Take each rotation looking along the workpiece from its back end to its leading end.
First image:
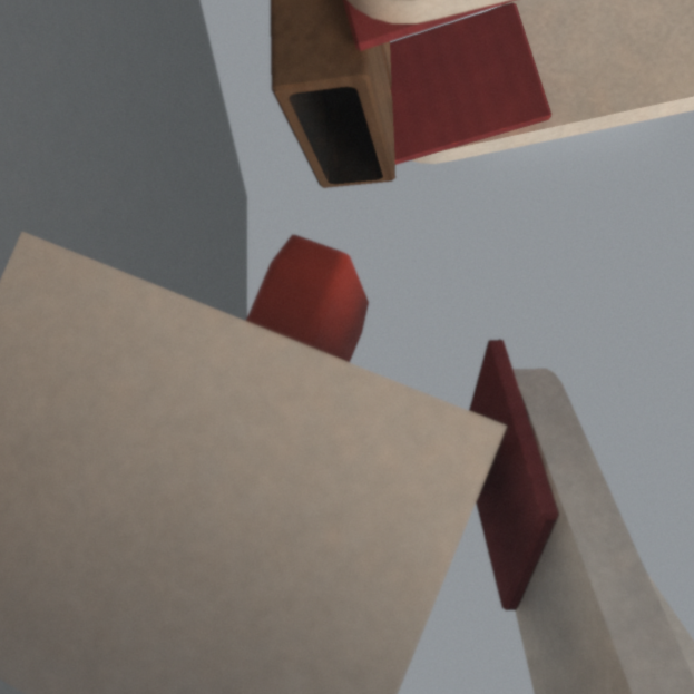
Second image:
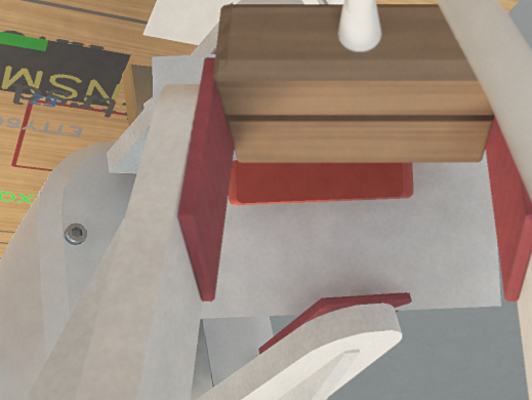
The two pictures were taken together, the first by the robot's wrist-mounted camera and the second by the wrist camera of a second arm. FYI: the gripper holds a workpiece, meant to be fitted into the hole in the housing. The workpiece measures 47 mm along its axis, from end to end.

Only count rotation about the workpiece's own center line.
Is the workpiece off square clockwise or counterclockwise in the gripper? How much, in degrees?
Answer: counterclockwise, 14°
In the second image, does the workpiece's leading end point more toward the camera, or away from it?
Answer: toward
